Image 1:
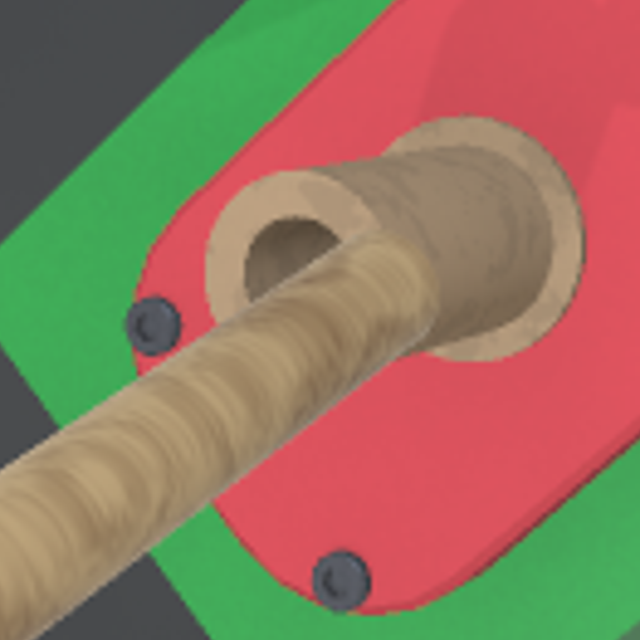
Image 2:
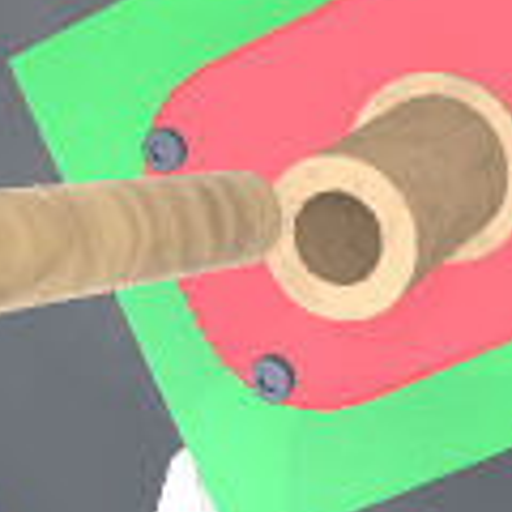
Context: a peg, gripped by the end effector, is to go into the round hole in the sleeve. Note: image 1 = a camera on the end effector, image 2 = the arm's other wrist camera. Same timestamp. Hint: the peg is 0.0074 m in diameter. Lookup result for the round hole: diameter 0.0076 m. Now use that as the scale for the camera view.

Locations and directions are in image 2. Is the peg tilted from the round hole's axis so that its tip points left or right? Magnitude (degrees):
left, 2°

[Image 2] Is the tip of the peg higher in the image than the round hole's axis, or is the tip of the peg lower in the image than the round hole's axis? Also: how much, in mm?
higher, 1.7 mm

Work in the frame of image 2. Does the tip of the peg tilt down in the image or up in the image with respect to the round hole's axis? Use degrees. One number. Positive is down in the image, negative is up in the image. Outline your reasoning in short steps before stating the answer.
Tip at (238, 217)
30 mm back along its center line: (85, 238)
If it were straight, that would be at (68, 320)
The difference has a component of 81.4 px up in the image
At about 14.78 px/mm, that's 81.4 / 14.78 = 5.5 mm
Its tail end leans asin(5.5 / 30) = 11° that way, so its tip points down in the image
Answer: 11

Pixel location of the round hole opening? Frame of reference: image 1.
(298, 277)

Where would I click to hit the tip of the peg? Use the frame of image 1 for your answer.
(382, 289)

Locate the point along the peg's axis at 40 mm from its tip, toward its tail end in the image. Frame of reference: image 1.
(49, 530)

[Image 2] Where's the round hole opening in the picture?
(337, 237)

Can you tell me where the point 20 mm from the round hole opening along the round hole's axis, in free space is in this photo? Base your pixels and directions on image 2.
(242, 304)

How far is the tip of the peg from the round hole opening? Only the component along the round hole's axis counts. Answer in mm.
3.4 mm

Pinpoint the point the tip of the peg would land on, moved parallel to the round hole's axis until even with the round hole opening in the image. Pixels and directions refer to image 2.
(254, 207)

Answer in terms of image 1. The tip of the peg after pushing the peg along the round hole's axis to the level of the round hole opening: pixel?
(406, 283)
